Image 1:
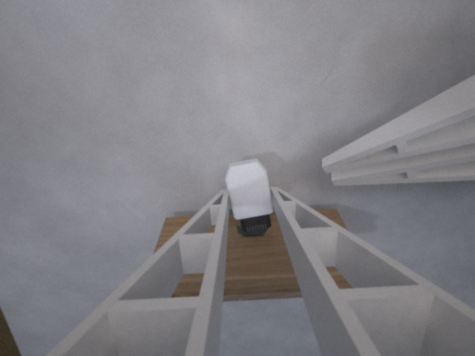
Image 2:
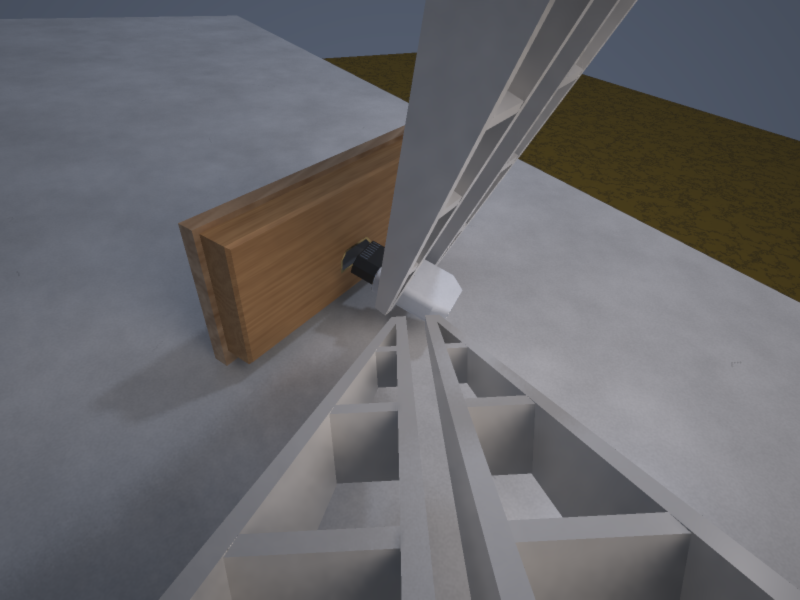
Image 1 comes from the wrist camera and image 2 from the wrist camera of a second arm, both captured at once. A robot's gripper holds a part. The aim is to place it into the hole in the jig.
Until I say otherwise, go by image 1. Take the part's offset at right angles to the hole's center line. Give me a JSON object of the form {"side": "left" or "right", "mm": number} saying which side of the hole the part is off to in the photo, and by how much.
{"side": "right", "mm": 3}
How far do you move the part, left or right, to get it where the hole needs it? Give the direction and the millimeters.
3 mm left
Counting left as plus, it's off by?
-3 mm
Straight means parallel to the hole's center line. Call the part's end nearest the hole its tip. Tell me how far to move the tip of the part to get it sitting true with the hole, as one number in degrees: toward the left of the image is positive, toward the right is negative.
9.8°
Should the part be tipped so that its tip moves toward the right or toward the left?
Its tip should move toward the left.
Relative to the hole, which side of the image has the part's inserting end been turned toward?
Right
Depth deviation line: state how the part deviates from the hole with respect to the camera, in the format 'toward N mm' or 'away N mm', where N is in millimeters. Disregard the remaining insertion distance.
toward 3 mm
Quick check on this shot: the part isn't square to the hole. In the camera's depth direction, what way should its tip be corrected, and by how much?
Away from the camera, 14.1°
